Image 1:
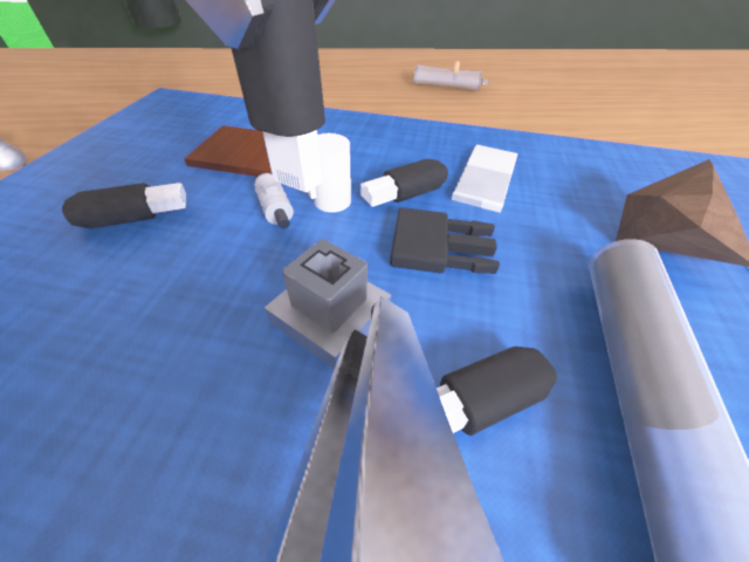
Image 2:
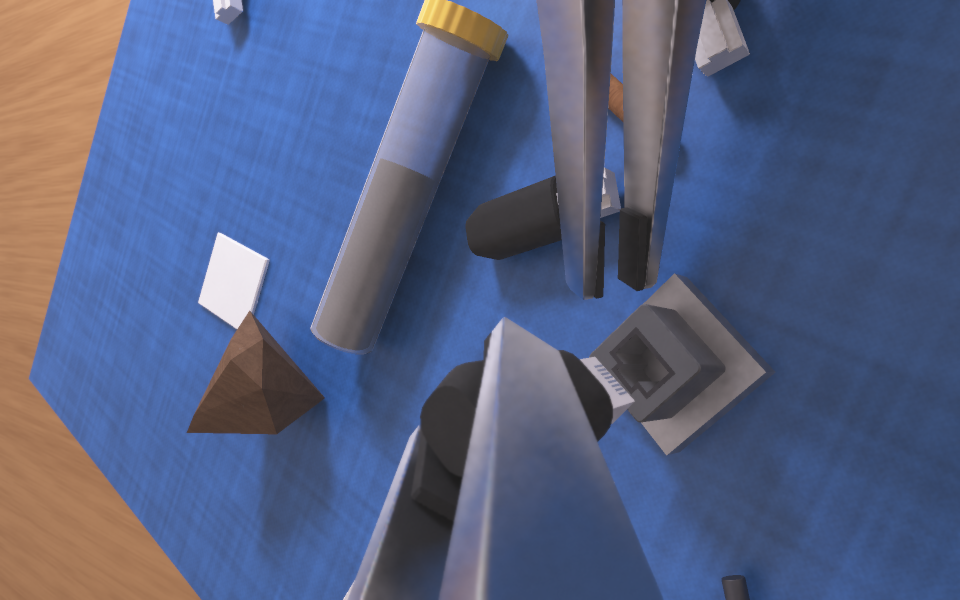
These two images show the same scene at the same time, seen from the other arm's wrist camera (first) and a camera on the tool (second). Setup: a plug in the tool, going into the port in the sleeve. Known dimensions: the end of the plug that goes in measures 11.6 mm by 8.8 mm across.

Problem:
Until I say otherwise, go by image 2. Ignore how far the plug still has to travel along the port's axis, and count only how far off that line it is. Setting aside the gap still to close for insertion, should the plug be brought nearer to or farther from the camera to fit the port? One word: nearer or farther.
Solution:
farther
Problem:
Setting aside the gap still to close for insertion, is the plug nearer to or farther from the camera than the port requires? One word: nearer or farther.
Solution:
nearer
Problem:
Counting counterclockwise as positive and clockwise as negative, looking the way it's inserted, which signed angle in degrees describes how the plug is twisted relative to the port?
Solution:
2°
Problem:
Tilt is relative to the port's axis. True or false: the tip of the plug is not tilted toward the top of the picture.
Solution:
False
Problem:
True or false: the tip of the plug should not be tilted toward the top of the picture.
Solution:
True
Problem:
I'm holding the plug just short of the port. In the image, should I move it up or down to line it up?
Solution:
up
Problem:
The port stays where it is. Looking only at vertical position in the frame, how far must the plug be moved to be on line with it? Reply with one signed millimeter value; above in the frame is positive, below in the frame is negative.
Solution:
+5.6 mm
